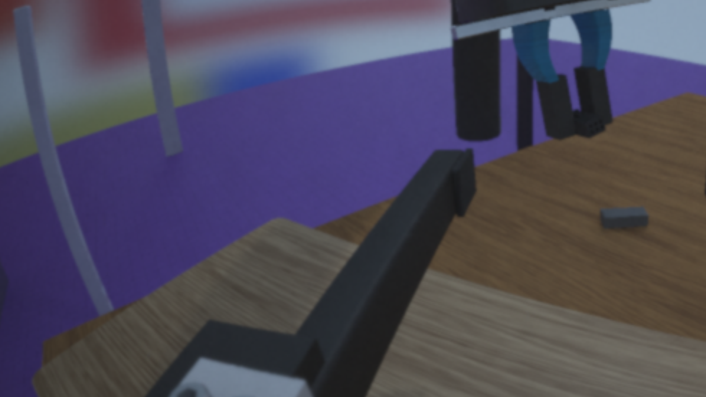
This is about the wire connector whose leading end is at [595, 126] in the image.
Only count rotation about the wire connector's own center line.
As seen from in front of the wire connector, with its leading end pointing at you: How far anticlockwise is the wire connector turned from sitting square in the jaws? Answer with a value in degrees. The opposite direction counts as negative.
8
